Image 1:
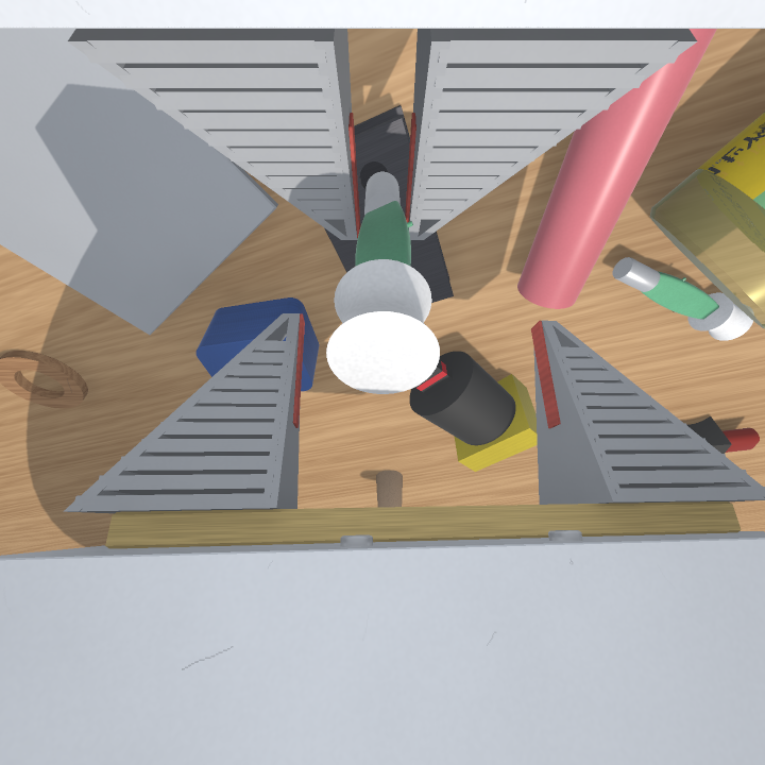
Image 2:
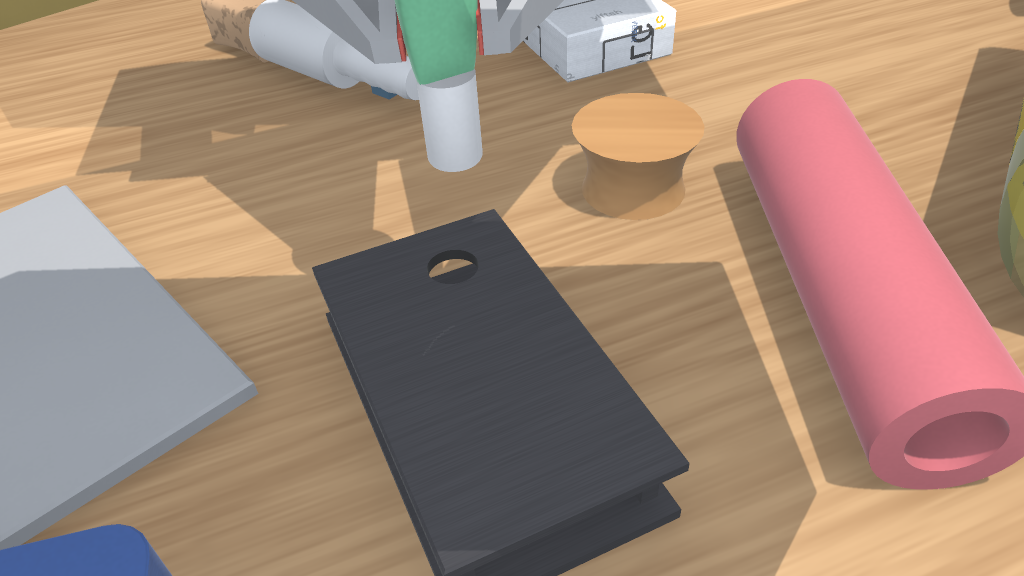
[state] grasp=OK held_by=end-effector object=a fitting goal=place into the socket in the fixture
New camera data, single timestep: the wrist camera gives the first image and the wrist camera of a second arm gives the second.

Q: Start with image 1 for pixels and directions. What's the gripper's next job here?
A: Move the fitting 3 mm to the left and 4 mm away from the viewer. Then push it straight in.

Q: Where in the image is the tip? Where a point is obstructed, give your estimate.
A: x=382, y=188

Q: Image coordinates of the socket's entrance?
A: x=374, y=177

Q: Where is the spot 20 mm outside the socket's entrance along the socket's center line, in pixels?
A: x=373, y=202

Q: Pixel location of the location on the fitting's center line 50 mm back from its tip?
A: x=382, y=288

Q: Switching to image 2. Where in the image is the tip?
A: x=455, y=156

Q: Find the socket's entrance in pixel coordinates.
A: x=452, y=266

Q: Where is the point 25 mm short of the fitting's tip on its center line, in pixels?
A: x=438, y=14

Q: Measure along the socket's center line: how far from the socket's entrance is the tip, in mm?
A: 21 mm

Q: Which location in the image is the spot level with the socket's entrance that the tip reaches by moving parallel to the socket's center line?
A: x=466, y=251

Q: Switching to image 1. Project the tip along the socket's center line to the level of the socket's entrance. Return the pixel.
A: x=382, y=164
